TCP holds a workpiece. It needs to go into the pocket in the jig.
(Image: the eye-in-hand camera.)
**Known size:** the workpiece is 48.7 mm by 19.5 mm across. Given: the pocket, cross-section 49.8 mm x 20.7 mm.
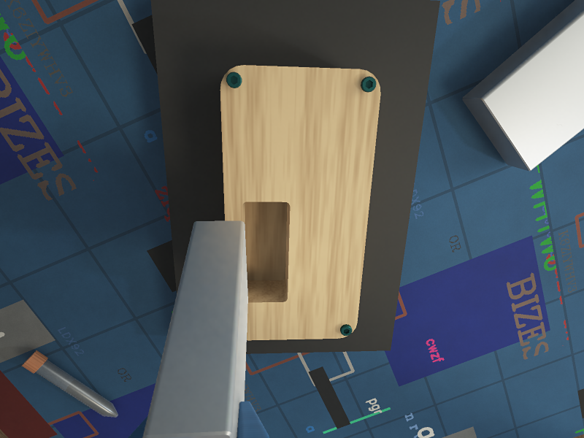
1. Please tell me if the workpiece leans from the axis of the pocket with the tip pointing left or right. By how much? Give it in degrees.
Left, 3°
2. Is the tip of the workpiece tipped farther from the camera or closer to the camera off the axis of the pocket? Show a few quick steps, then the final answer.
If it were straight, the workpiece would be seen about 27° from end-on
It's seen about 45° from end-on
Its back end leans 45 - 27 = 18° farther from the camera, so its tip points closer to the camera
=> Closer
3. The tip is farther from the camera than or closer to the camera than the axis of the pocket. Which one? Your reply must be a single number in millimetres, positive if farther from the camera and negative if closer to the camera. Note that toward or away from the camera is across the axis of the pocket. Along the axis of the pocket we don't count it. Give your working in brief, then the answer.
Tip at [223, 264], pocket at [266, 254]
Gap along the axis ≈ 8.9 mm
Pushed straight in, it lands at [225, 256]
Its miss has a component of 5.9 px farther from the camera
Scale that way ≈ 2.02 px/mm
Offset = 5.9 / 2.02 = 2.9 mm
=> 2.9
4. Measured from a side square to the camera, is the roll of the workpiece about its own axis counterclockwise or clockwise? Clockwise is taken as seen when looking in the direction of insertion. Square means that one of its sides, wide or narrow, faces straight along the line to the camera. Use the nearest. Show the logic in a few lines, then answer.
Across its tip, its midline runs from [201, 265] to [245, 264]
Square to the camera, that would run from [201, 262] to [245, 266]
So it's rolled about 9° counterclockwise
=> Counterclockwise
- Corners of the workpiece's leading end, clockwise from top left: [194, 221], [243, 221], [247, 300], [207, 301]
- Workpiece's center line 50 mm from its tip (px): [210, 377]
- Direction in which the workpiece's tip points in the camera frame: [-0.07, -0.62, 0.79]
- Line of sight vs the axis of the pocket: 25°
